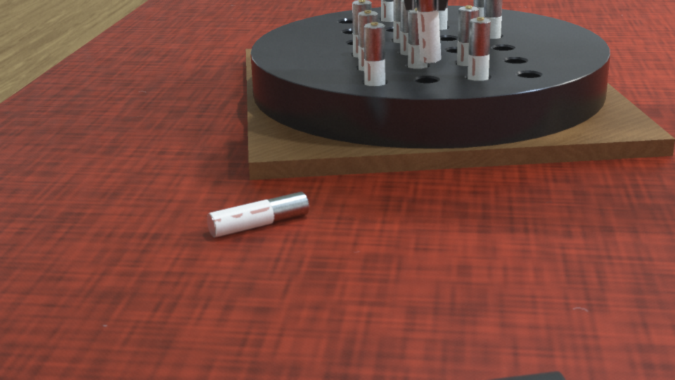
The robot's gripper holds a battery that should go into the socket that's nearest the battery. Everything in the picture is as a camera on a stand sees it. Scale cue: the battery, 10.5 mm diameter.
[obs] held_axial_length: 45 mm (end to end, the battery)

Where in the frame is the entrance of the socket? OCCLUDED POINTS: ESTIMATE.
(426,79)
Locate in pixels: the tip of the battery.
(430,59)
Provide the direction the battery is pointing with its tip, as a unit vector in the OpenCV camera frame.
[0.11, 0.86, 0.49]
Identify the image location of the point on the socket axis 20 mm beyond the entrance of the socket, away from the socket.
(427,40)
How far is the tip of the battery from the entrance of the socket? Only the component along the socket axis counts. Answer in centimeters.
1.0 cm
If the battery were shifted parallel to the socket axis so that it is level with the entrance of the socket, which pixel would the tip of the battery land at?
(430,79)
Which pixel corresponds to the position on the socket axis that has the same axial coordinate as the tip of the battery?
(426,59)
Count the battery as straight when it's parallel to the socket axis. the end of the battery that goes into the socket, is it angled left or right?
right
